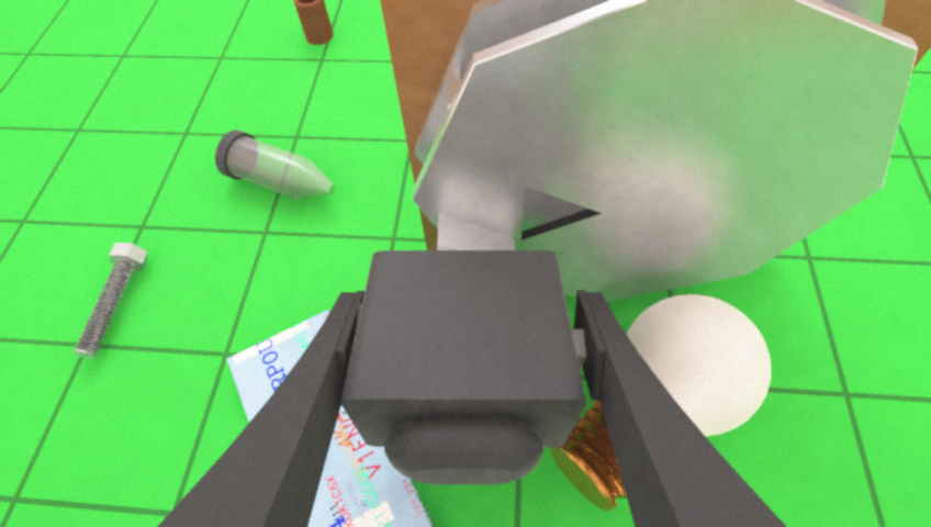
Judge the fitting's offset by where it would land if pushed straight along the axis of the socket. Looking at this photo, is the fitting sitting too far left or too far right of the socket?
It's sitting too far left.
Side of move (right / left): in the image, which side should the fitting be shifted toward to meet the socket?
Right
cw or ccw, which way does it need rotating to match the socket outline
ccw
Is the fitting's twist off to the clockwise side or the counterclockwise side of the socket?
clockwise
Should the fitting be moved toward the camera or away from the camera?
toward the camera
